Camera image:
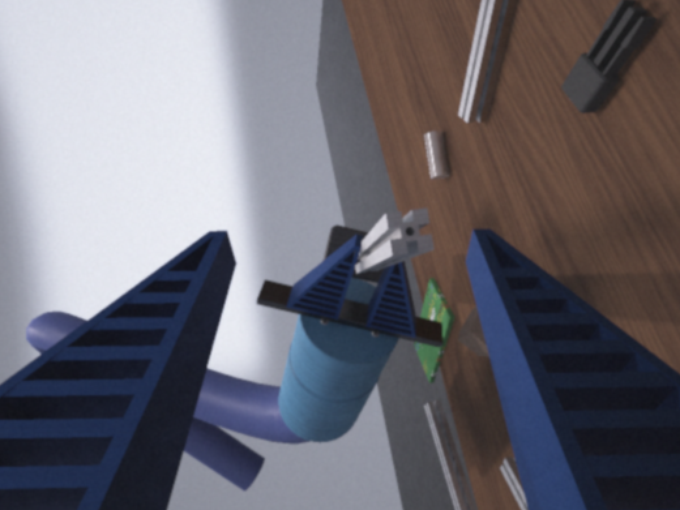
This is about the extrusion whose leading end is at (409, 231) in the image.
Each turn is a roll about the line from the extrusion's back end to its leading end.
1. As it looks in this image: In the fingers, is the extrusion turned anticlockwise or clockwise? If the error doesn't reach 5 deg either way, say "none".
Anticlockwise
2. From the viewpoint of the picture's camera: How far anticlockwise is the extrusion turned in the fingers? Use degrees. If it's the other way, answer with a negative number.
+22
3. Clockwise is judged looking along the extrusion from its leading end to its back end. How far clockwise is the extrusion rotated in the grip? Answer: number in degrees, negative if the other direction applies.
-22
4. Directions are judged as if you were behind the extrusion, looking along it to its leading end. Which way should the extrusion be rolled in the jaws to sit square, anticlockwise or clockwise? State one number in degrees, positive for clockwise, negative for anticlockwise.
-22
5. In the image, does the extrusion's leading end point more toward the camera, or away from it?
Toward
